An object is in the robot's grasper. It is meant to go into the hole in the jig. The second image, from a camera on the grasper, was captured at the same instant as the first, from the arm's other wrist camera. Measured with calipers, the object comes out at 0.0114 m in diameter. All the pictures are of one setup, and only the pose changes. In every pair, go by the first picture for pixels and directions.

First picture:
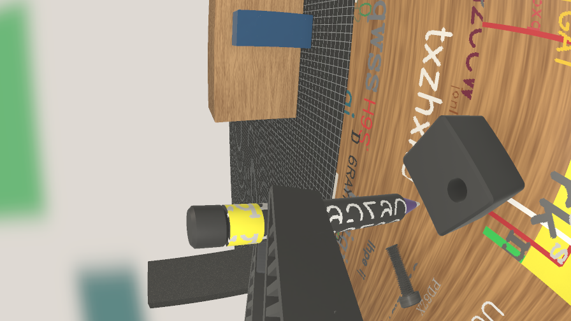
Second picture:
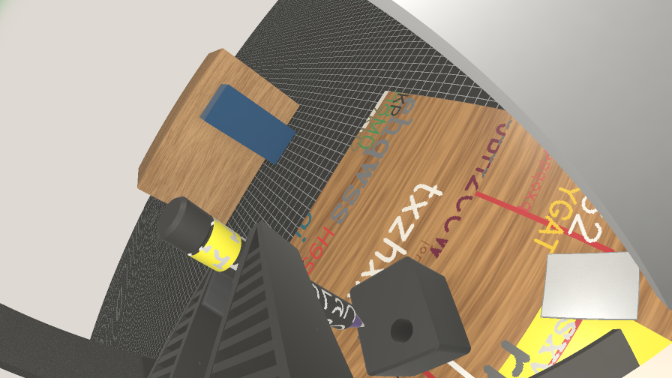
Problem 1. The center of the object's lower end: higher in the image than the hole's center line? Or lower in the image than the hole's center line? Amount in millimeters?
Lower, 1 mm

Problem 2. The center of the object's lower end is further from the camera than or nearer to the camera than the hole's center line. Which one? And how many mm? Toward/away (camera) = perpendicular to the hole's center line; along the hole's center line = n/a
Further, 2 mm
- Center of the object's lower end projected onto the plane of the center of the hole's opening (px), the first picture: (454, 192)

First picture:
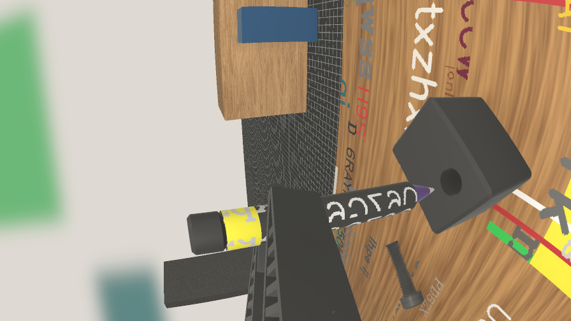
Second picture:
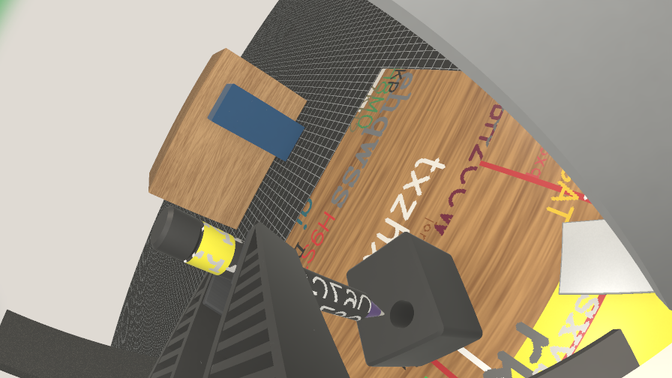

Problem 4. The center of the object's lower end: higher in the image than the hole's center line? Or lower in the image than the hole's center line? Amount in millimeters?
Lower, 1 mm

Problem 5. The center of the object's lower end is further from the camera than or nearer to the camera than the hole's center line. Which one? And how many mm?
Further, 3 mm
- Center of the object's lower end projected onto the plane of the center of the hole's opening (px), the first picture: (447, 185)
